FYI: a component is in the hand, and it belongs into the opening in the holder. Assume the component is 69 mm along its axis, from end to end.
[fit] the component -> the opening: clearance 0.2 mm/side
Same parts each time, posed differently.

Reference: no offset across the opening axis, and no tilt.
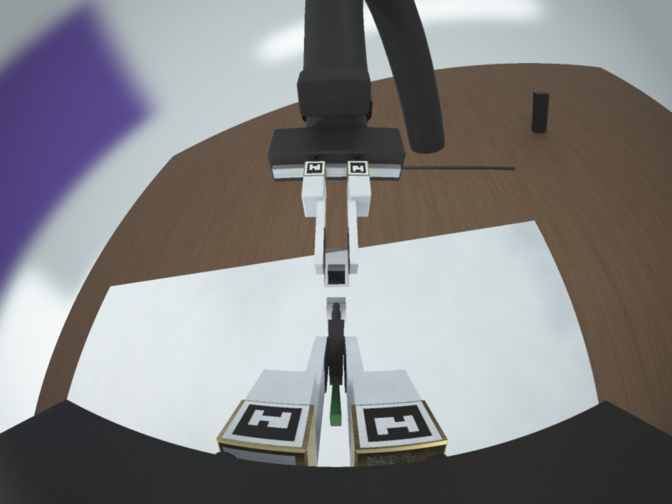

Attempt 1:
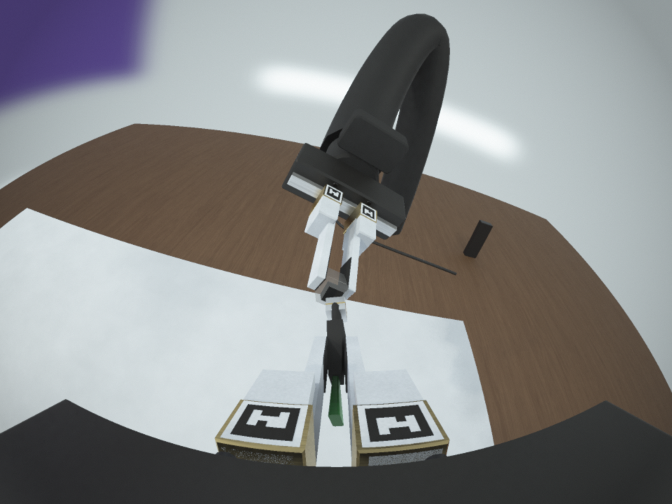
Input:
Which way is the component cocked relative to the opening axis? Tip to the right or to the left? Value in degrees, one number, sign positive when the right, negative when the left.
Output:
9

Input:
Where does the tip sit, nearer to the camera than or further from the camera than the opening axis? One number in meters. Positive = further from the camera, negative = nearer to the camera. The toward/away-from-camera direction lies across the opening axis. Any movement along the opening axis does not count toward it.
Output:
-0.006
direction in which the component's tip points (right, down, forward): [0.00, -0.55, 0.84]

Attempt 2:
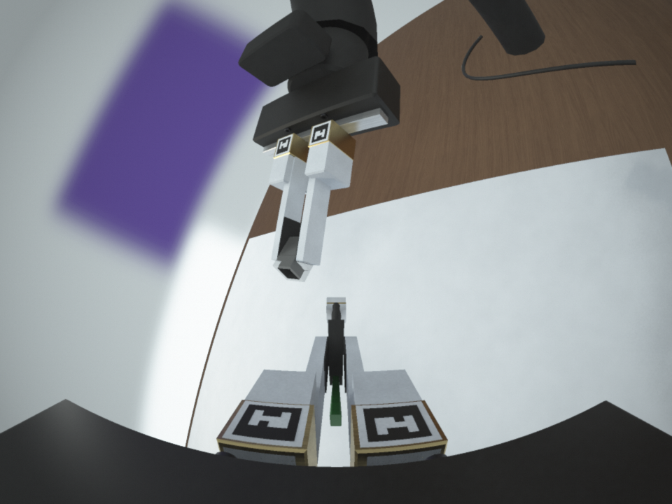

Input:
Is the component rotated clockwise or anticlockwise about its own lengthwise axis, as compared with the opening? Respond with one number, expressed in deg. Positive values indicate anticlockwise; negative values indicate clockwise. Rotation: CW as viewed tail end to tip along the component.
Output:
-25

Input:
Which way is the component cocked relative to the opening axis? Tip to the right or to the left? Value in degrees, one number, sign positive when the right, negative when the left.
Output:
-13

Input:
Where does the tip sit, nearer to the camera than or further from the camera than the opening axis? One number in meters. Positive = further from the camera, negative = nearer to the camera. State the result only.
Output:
-0.011
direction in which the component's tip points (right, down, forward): [0.00, -0.55, 0.84]

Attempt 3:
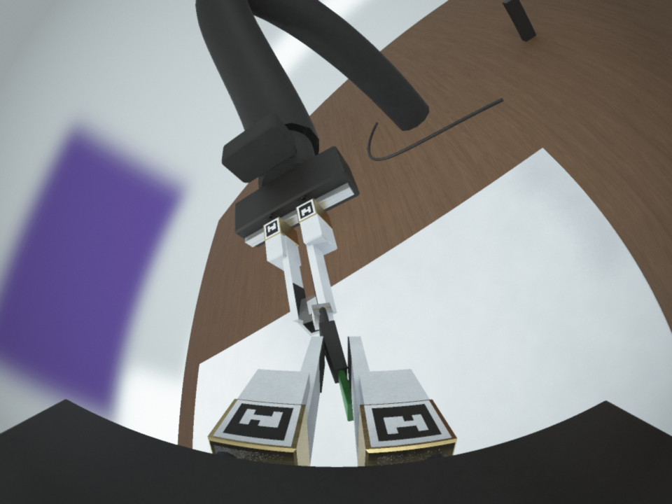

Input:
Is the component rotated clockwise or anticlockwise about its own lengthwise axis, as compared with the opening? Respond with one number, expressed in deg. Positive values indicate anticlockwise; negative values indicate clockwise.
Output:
-28

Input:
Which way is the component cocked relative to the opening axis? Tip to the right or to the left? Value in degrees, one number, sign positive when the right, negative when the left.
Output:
-12

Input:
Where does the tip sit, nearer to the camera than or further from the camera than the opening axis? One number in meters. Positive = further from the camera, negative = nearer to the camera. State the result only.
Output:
-0.029
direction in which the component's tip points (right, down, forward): [-0.23, -0.40, 0.89]

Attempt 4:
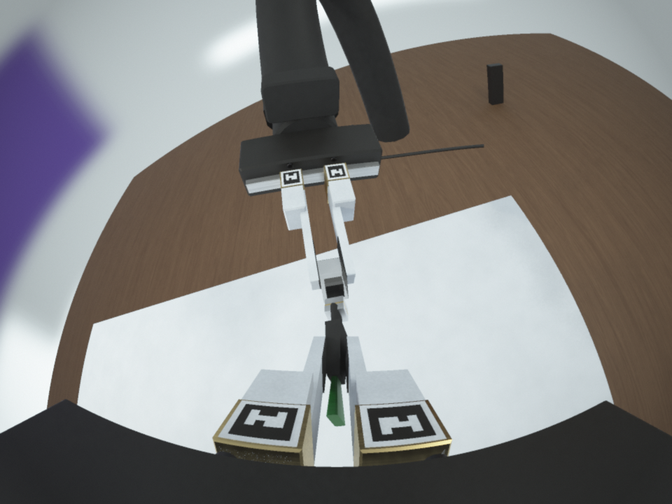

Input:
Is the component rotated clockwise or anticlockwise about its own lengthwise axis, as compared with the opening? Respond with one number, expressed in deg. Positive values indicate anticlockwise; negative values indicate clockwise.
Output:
11

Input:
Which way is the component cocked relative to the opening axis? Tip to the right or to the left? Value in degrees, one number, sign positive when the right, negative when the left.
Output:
9

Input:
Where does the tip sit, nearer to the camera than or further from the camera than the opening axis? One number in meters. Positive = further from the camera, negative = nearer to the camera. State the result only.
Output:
-0.003
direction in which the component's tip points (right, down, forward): [0.00, -0.55, 0.84]

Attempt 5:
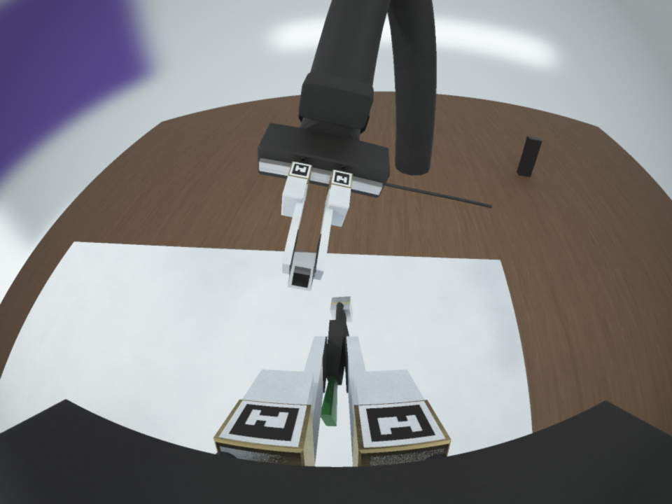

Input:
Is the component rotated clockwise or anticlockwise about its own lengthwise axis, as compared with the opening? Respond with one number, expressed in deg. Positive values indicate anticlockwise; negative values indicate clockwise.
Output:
23

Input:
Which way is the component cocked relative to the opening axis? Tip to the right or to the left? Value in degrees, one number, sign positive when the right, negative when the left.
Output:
5

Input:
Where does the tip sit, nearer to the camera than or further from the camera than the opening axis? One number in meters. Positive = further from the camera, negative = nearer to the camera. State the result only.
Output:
-0.007
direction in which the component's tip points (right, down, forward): [0.09, -0.56, 0.83]

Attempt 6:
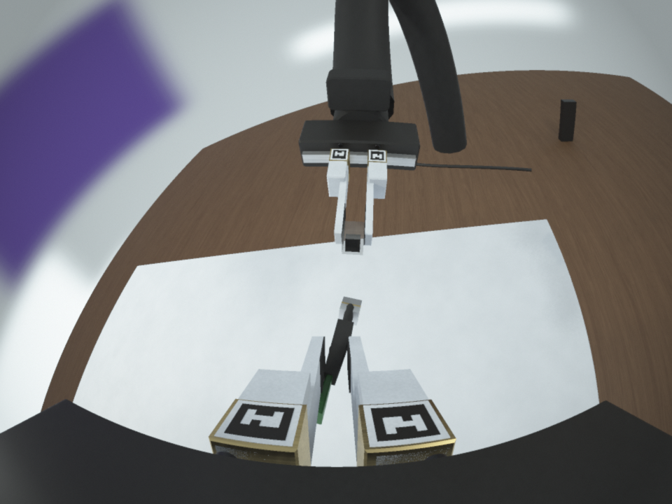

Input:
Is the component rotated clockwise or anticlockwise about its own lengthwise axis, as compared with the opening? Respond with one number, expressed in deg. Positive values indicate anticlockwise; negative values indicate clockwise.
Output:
-5

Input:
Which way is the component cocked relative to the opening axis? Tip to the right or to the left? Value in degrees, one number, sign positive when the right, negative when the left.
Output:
8

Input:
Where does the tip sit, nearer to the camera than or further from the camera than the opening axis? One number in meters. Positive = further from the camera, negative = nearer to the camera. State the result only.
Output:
0.003
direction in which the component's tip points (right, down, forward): [0.24, -0.53, 0.81]

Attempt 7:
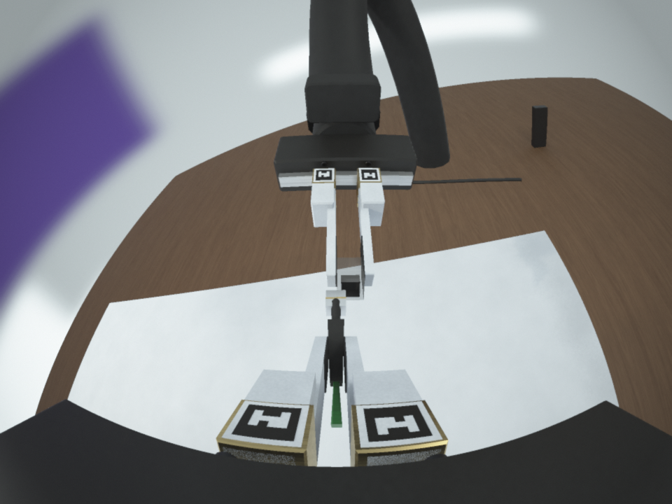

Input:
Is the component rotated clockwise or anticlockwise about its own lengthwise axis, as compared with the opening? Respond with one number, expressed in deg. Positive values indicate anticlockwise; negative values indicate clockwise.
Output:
-1

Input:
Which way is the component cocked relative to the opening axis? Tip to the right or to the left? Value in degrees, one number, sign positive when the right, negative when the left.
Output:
0

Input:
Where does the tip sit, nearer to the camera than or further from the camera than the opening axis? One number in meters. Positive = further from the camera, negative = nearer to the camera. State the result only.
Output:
-0.003
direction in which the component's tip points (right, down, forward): [-0.01, -0.72, 0.69]
